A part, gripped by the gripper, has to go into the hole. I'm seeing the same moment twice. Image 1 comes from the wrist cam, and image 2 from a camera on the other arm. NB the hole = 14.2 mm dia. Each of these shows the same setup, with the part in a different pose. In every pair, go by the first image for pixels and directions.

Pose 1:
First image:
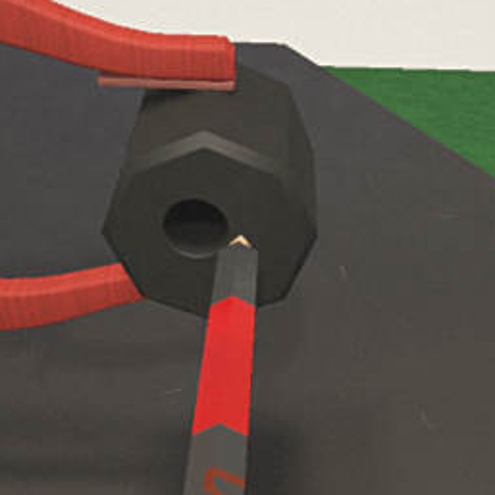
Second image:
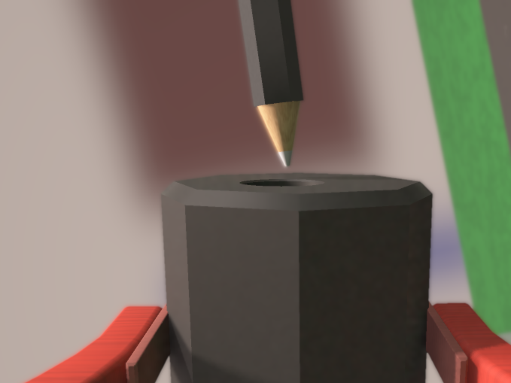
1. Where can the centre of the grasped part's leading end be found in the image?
(240, 238)

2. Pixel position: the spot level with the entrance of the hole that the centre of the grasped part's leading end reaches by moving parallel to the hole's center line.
(241, 232)

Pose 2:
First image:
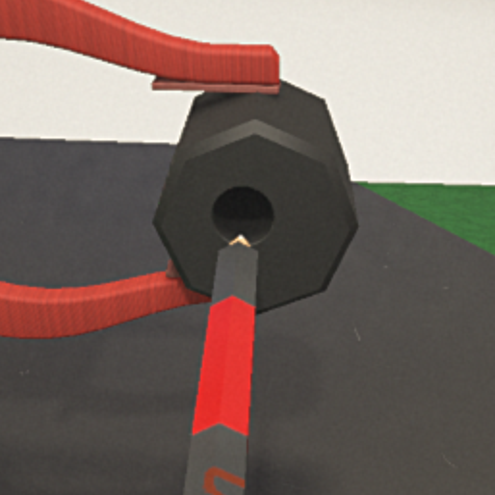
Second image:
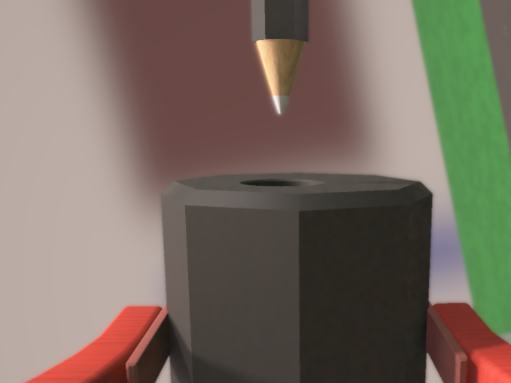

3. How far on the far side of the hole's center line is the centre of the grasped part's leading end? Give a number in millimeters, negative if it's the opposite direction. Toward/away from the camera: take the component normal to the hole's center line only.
0.0

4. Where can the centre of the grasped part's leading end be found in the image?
(240, 238)

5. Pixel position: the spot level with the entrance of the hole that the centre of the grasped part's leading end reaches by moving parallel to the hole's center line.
(243, 216)

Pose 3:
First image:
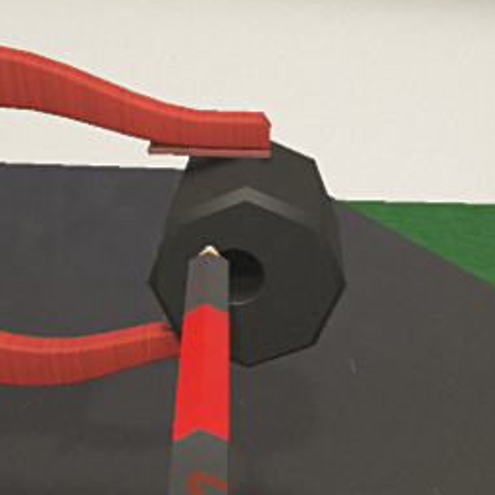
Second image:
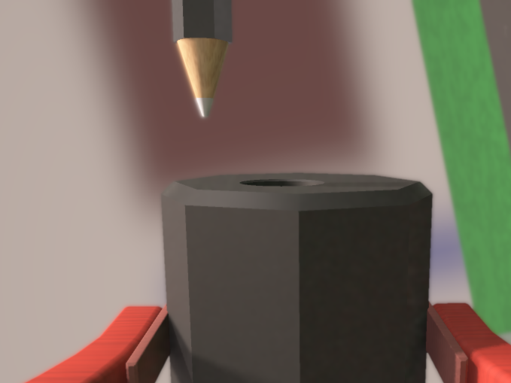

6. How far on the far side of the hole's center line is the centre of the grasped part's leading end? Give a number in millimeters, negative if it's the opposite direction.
-11.4

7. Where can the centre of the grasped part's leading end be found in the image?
(210, 248)

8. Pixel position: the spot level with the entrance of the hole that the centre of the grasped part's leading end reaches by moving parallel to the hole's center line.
(213, 228)

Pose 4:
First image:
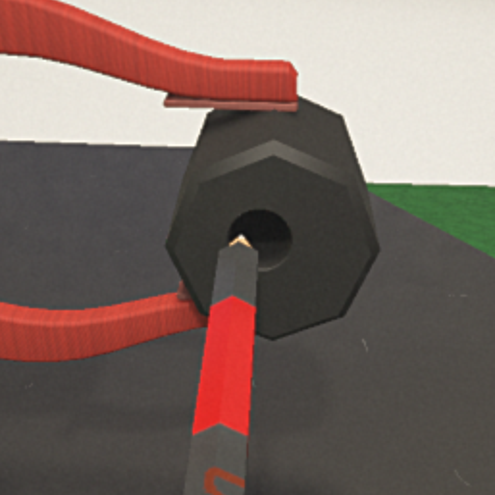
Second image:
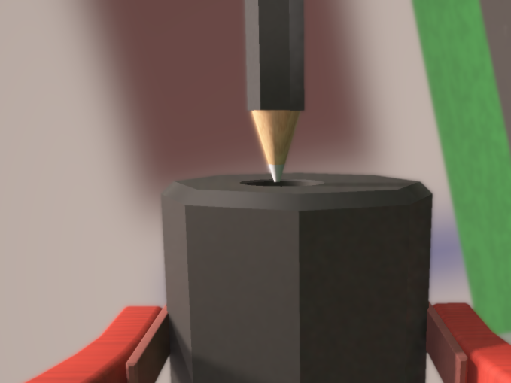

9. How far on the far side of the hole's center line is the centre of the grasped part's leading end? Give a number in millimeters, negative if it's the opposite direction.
-0.4

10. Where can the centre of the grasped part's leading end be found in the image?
(241, 238)

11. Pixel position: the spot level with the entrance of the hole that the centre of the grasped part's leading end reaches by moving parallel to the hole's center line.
(241, 237)

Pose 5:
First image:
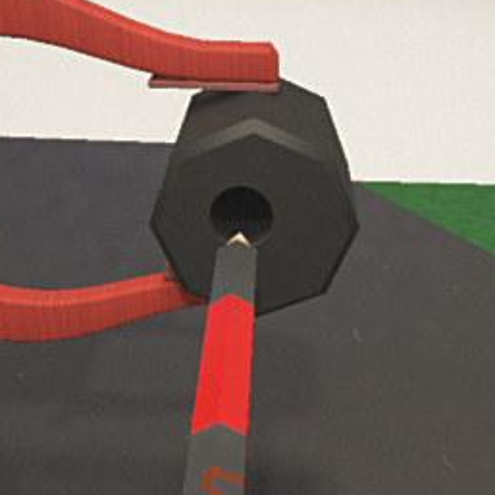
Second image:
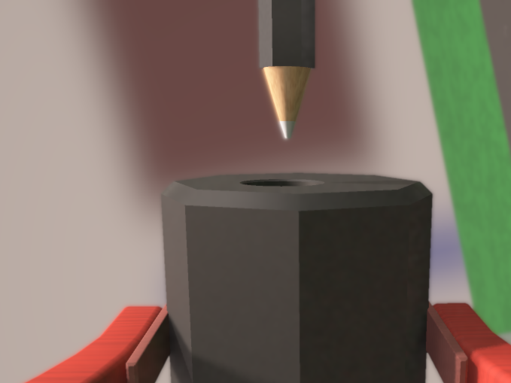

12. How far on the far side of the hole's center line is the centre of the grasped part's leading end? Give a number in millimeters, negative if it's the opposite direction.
1.1

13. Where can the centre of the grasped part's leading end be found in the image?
(239, 236)

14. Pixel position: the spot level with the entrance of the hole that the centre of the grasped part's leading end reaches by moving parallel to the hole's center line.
(241, 222)
